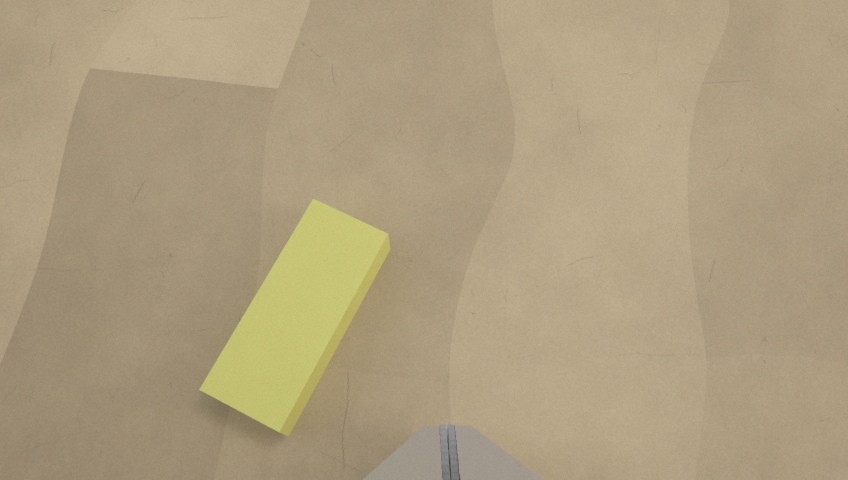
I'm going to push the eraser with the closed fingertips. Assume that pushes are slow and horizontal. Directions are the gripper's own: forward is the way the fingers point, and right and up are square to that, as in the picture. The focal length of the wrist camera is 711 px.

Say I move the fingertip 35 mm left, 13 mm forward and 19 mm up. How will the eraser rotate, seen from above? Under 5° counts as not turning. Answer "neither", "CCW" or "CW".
CW

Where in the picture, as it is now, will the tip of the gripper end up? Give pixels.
(297, 347)

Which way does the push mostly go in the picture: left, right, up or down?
left

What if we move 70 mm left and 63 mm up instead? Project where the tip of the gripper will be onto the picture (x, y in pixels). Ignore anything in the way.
(105, 178)

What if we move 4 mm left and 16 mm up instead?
(427, 381)
